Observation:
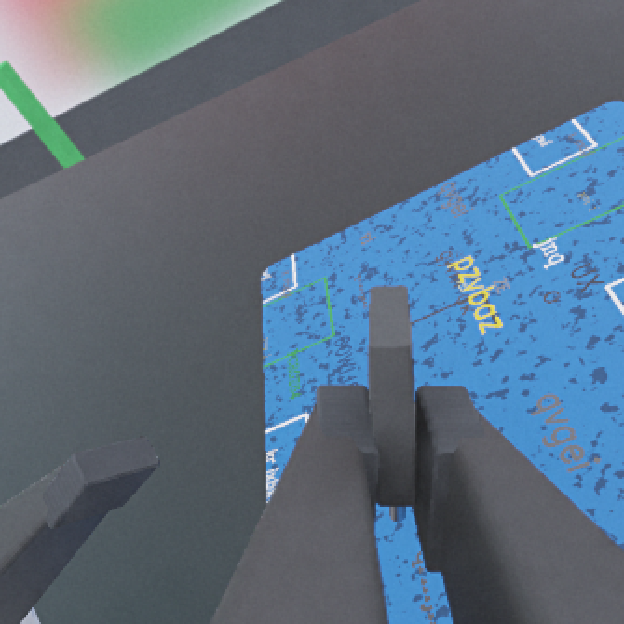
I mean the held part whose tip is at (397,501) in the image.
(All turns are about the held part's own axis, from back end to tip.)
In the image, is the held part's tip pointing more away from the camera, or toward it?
Away
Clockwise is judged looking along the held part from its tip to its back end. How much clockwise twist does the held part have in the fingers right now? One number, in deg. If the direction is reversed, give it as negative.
-5
